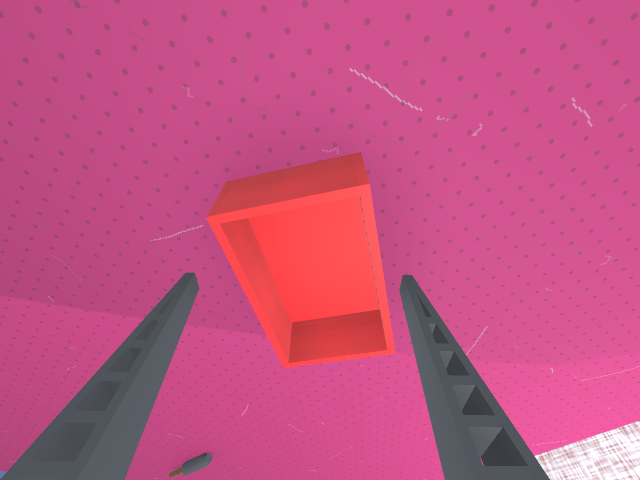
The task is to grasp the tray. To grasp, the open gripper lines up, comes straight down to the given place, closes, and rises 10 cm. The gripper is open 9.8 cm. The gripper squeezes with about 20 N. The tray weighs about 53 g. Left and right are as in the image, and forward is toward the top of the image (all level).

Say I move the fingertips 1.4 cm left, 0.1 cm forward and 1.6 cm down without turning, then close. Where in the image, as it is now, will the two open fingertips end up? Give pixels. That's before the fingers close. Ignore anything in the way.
(179, 257) and (368, 259)

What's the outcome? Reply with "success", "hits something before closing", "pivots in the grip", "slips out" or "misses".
hits something before closing

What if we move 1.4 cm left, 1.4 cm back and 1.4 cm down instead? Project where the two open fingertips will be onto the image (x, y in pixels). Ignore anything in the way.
(186, 281) and (366, 283)

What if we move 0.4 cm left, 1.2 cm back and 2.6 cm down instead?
(209, 264) and (381, 266)

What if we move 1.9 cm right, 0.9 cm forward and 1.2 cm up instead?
(227, 283) and (453, 286)

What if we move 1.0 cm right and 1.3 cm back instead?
(223, 300) and (417, 302)
